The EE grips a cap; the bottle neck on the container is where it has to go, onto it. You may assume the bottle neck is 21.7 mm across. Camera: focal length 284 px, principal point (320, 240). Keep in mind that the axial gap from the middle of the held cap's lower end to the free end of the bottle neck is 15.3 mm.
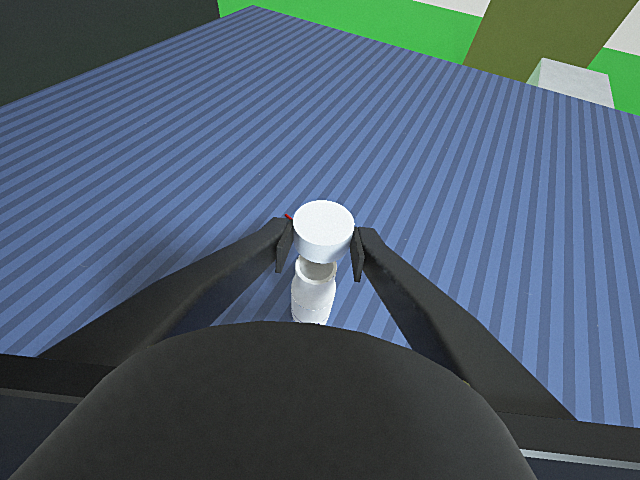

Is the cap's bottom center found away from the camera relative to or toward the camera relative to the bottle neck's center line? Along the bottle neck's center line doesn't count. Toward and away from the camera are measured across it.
Away

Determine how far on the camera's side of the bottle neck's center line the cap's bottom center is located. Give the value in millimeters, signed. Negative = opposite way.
-5.2

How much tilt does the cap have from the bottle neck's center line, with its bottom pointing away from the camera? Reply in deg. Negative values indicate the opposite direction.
-3
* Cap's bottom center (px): (321, 240)
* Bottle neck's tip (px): (316, 265)
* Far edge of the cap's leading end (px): (324, 219)
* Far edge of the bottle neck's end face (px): (318, 248)
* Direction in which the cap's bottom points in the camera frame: [-0.07, 0.63, 0.78]
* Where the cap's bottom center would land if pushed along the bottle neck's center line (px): (319, 257)
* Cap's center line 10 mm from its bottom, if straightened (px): (323, 227)
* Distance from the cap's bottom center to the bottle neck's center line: 5.4 mm
